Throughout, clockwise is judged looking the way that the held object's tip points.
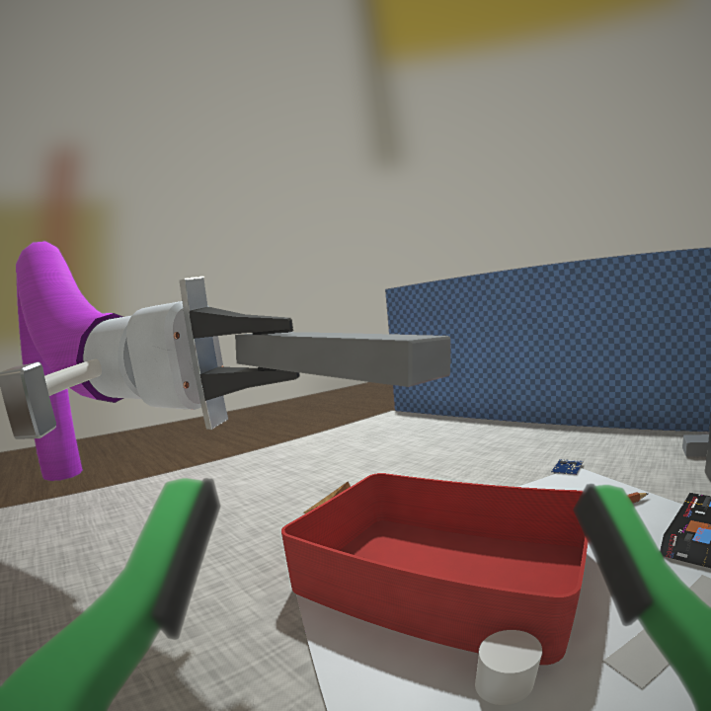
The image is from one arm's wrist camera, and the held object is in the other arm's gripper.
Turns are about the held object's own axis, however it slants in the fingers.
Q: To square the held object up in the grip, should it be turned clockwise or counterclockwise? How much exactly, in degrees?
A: 8° clockwise
